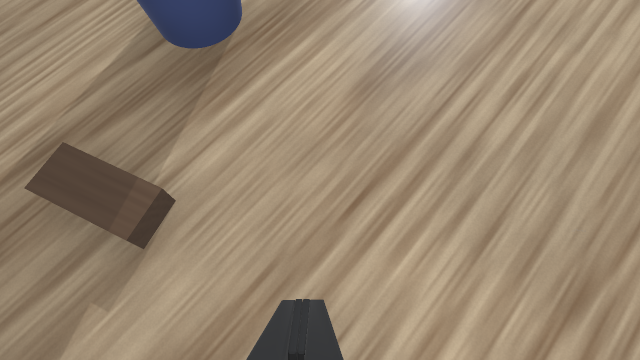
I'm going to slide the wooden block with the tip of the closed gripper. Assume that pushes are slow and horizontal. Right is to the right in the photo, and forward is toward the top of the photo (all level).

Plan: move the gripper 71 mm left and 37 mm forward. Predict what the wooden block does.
It slides along with almost no turn.

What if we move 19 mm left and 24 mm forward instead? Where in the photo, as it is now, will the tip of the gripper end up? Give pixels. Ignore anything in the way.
(253, 238)

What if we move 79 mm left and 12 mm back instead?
(71, 344)

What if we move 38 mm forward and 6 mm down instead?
(305, 208)

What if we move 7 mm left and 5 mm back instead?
(283, 320)

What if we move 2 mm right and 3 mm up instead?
(307, 305)
